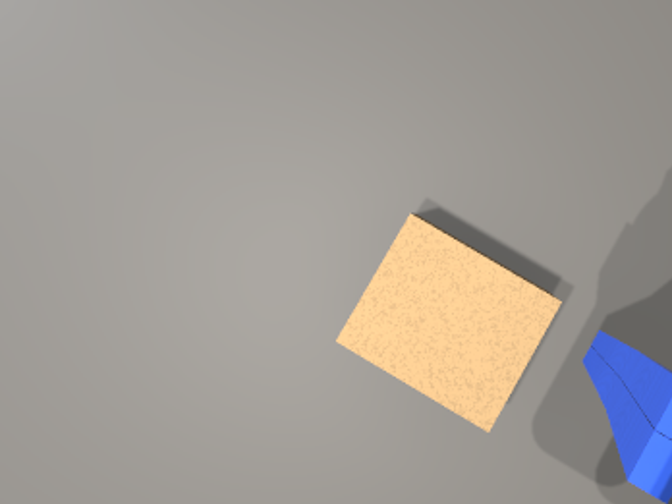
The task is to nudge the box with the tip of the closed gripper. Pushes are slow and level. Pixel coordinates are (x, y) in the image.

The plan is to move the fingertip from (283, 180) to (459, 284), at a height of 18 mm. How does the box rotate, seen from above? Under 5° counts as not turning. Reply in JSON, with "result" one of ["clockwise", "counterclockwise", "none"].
{"result": "clockwise"}

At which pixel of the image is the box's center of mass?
(449, 314)

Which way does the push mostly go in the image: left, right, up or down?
right
